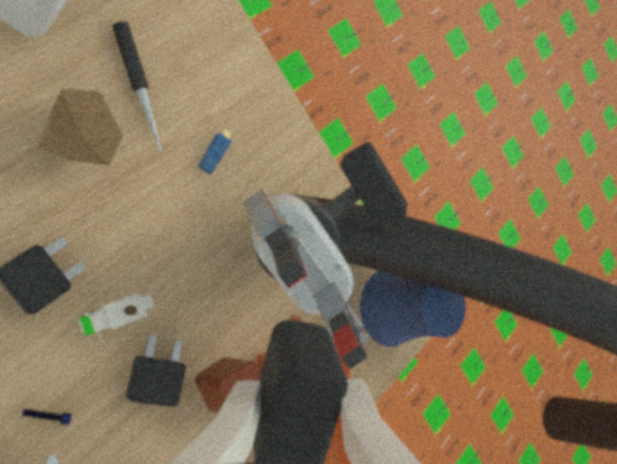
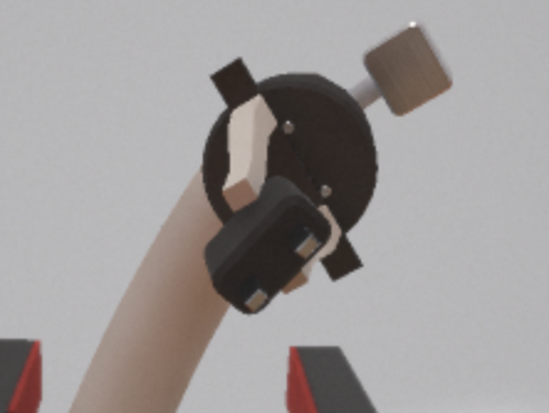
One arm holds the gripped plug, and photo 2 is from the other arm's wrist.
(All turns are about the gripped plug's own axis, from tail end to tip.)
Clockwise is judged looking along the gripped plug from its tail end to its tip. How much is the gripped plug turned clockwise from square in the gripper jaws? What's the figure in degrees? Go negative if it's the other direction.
16

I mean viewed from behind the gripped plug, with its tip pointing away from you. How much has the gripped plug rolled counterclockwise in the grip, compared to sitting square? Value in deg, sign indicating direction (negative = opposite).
-16

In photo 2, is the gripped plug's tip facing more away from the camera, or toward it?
Toward

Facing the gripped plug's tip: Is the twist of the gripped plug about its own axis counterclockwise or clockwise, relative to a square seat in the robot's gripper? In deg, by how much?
Counterclockwise, 16°
